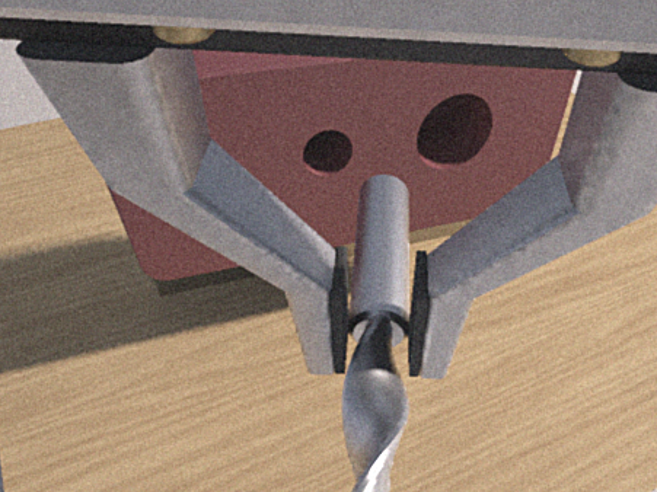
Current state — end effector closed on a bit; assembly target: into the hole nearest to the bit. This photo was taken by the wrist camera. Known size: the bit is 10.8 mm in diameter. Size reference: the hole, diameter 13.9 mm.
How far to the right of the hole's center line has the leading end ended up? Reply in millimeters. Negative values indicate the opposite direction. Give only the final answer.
7.6

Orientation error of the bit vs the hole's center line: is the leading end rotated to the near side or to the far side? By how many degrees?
Far side, 9 deg

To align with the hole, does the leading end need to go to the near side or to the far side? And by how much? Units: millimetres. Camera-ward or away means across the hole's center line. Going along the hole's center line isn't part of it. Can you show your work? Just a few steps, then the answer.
Leading end at (384, 192), hole at (328, 153)
Gap along the axis ≈ 35.1 mm
Pushed straight in, it lands at (338, 111)
Its miss has a component of 31.9 px to the near side
Scale that way ≈ 3.34 px/mm
Offset = 31.9 / 3.34 = 9.6 mm
Final answer: Far side, 9.6 mm

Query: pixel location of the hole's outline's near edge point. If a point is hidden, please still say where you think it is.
(317, 133)

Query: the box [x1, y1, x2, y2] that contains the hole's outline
[302, 129, 352, 175]

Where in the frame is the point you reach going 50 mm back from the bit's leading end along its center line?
(376, 380)

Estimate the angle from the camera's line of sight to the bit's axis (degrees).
37 deg

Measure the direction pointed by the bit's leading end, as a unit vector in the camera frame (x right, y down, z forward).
[0.01, -0.77, 0.64]

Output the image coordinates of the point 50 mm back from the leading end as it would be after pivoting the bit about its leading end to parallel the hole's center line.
(481, 370)
